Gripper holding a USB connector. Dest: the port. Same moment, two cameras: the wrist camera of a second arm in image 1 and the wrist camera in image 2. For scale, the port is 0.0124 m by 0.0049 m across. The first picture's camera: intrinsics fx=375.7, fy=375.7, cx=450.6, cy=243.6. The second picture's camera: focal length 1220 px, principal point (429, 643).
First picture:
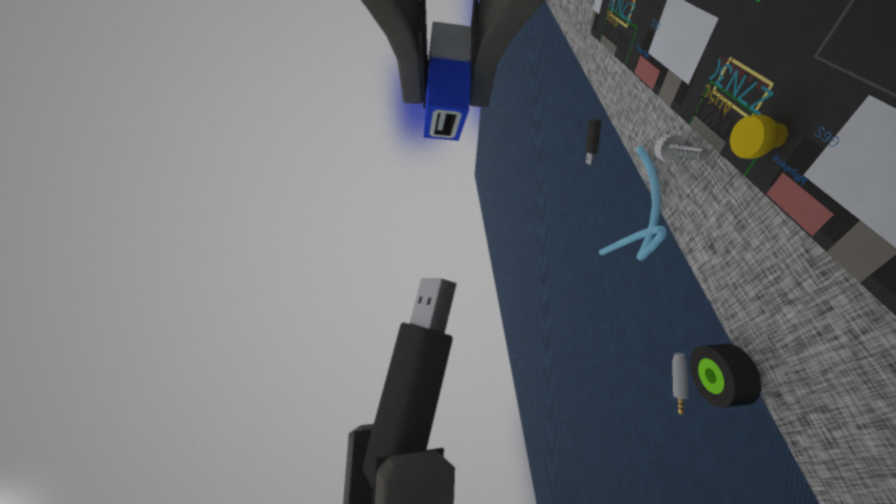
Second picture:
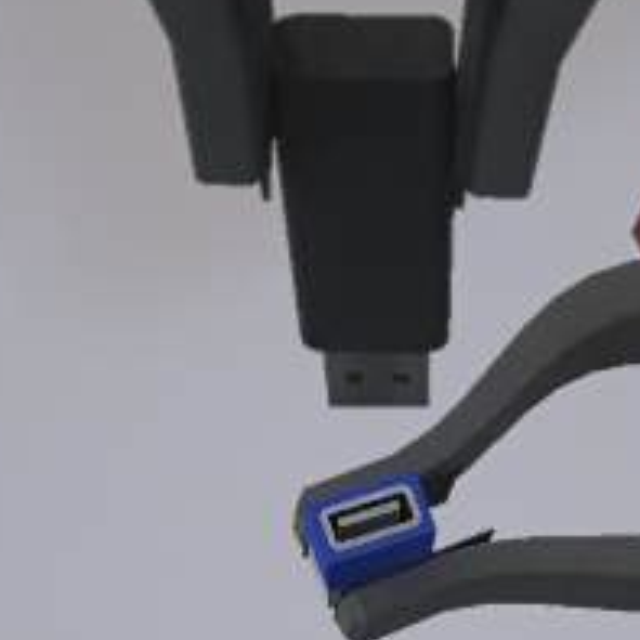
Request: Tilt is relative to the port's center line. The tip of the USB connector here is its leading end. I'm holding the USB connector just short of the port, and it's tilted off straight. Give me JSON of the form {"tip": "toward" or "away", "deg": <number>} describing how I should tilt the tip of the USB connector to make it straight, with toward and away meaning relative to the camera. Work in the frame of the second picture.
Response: {"tip": "away", "deg": 11}
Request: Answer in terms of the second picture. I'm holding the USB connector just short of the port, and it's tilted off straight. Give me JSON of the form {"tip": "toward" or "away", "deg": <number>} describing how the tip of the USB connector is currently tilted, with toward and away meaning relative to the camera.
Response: {"tip": "toward", "deg": 11}
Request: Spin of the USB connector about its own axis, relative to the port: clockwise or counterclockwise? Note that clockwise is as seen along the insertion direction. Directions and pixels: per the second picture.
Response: Clockwise
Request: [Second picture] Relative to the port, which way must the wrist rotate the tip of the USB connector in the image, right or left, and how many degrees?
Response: Left, 4 degrees
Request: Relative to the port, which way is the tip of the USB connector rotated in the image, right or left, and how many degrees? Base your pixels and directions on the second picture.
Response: Right, 4 degrees
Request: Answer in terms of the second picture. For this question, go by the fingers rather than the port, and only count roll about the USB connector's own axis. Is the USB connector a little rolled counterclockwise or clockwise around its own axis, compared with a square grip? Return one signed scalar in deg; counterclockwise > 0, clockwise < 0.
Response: 0
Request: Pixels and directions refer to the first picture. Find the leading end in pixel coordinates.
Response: (438, 280)
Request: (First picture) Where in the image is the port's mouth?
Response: (444, 124)
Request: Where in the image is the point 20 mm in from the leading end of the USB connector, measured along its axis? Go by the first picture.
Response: (417, 362)
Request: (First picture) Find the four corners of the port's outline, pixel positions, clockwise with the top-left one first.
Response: (437, 112), (457, 114), (450, 136), (433, 134)
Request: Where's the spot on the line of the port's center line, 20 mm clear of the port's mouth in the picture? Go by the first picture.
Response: (441, 197)
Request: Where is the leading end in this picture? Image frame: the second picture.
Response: (379, 393)
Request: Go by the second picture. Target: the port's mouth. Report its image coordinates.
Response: (371, 517)
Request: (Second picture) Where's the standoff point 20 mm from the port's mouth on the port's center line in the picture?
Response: (374, 464)
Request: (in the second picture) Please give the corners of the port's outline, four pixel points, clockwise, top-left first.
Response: (326, 515), (404, 490), (415, 519), (337, 544)
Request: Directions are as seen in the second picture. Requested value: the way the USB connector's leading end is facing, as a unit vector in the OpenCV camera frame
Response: [-0.01, 0.44, 0.90]
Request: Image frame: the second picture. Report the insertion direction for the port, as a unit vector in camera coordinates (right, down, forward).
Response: [-0.07, 0.26, 0.96]
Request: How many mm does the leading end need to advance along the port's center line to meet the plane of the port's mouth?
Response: 41.3 mm
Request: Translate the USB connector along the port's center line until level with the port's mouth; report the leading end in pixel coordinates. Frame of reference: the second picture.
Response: (371, 518)
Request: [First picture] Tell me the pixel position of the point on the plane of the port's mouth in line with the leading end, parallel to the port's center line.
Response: (445, 124)
